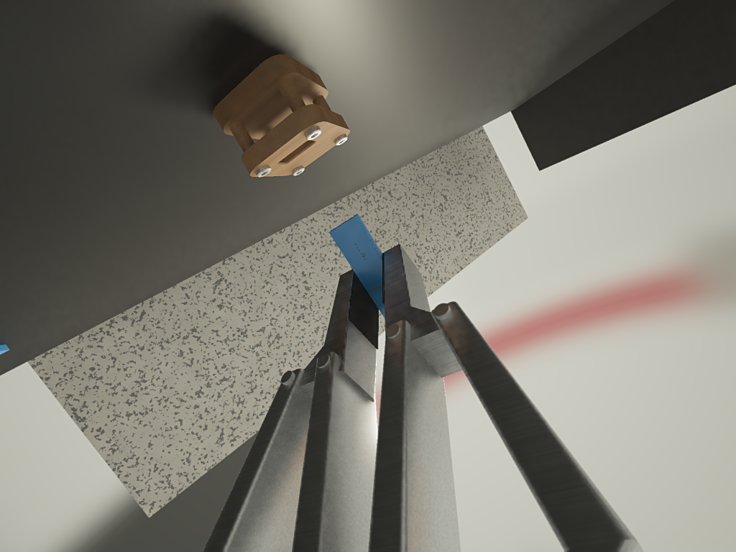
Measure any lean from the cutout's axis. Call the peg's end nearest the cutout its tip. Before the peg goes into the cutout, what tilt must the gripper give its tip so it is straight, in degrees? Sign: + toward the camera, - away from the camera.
-3.5°
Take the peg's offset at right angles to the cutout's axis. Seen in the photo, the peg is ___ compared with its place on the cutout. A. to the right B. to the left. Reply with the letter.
A
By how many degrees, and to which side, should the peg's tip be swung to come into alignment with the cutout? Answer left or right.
2.2 degrees, right
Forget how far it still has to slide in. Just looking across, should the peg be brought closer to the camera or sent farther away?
closer
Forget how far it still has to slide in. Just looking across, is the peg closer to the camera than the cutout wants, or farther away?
farther away
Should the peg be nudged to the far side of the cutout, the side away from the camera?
No
